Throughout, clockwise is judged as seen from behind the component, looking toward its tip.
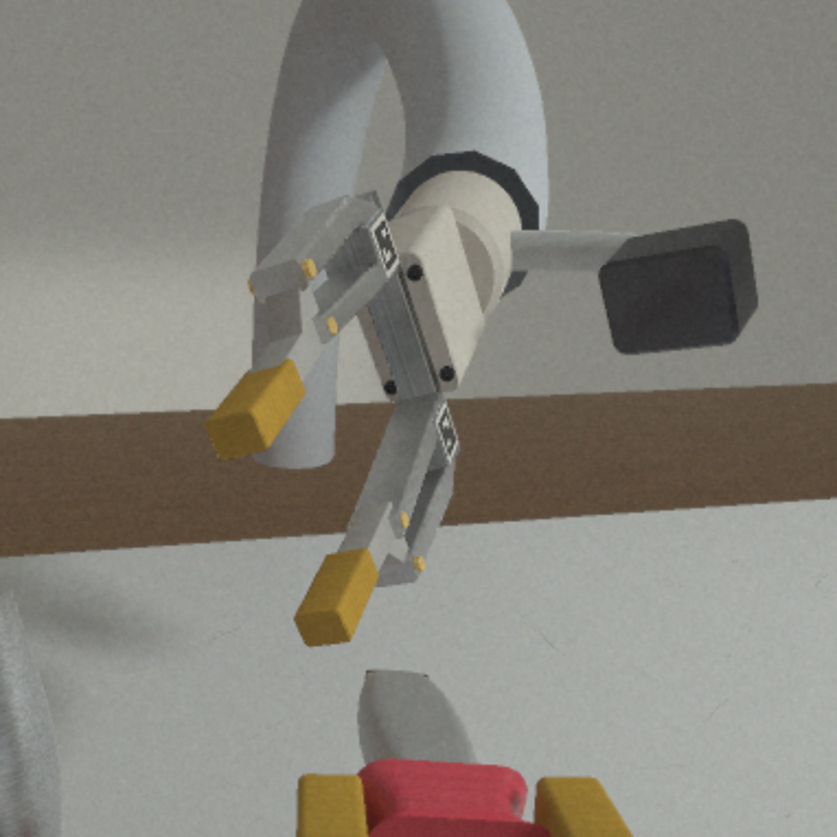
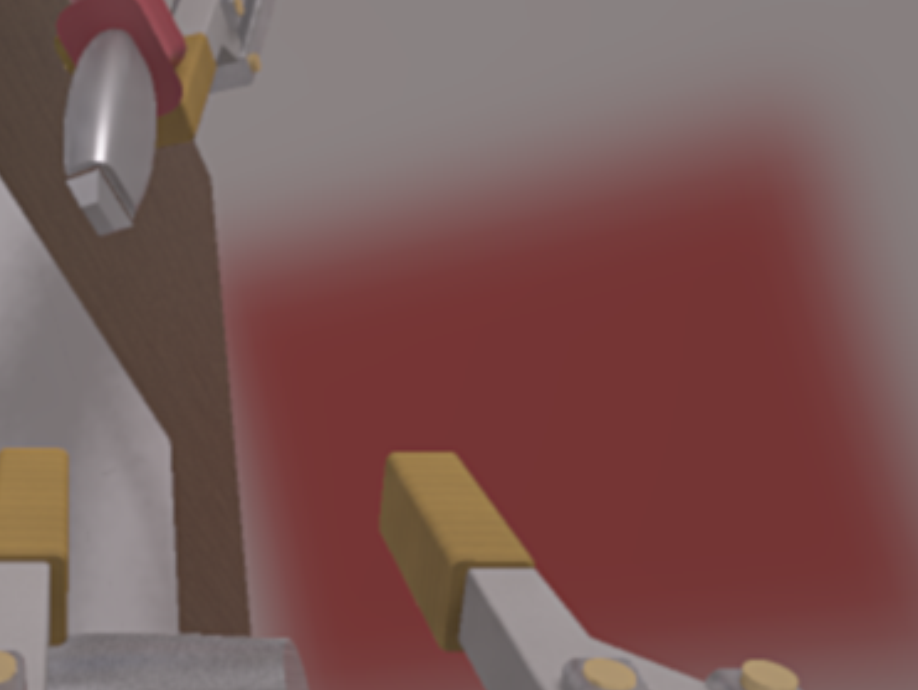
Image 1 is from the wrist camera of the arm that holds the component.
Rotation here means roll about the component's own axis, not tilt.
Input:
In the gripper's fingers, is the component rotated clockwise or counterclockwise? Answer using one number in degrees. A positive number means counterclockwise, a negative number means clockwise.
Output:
-6

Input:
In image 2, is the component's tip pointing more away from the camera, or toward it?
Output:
Toward
